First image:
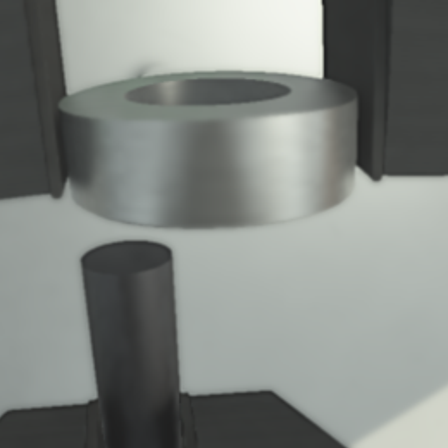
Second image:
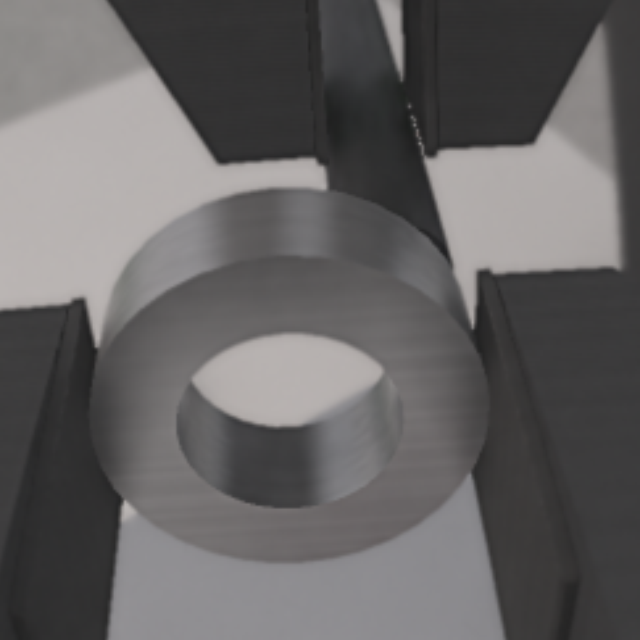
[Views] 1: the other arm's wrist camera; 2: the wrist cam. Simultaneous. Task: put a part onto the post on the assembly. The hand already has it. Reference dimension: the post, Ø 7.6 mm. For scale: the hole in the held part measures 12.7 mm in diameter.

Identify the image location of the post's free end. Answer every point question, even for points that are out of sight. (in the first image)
(126, 255)
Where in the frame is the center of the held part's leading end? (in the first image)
(212, 182)
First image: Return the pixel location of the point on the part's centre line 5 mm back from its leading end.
(209, 122)
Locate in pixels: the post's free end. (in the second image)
(396, 275)
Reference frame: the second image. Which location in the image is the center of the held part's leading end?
(286, 346)
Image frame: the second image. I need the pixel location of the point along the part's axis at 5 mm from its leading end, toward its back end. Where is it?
(288, 398)
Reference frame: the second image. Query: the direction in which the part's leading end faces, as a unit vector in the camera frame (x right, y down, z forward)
[-0.01, -0.63, 0.78]
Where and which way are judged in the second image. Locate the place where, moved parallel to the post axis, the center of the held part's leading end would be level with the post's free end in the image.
(284, 296)
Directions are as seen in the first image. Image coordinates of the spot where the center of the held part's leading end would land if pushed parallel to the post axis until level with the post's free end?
(214, 245)
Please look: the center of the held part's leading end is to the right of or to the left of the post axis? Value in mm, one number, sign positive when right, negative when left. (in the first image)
7.2
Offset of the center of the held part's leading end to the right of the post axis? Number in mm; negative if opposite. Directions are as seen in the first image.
7.2
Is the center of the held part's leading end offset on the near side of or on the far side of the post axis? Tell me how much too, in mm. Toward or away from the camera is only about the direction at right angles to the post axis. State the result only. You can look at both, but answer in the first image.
1.3 mm to the far side
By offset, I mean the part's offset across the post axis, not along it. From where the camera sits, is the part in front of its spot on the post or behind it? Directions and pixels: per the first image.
behind
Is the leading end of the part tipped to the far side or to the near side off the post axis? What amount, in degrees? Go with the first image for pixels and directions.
0°
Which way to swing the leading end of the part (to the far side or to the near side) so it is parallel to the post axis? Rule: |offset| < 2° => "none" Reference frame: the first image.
none
